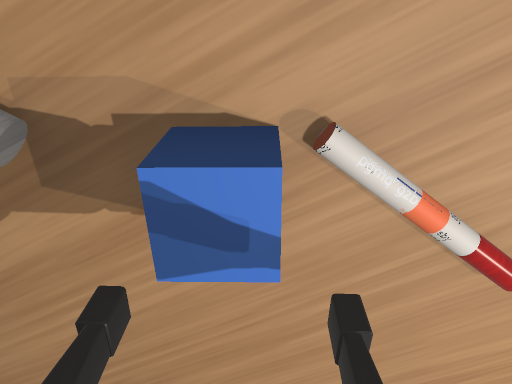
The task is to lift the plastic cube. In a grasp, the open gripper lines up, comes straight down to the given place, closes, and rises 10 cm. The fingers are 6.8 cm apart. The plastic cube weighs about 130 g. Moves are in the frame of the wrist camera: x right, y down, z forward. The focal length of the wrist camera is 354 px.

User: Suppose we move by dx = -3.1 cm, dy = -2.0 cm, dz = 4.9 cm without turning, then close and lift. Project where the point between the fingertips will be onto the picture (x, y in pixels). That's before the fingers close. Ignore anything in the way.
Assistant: (172, 231)

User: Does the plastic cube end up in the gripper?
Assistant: No.
